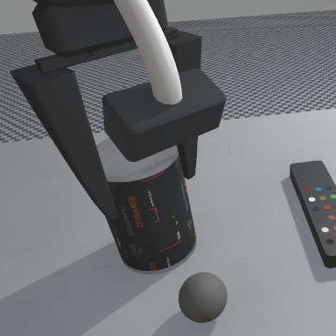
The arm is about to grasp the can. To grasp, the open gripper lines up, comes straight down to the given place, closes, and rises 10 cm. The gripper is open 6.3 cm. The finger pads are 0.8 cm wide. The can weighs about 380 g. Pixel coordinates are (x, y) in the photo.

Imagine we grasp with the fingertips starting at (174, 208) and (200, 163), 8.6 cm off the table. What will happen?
The fingers miss it, and close on air.
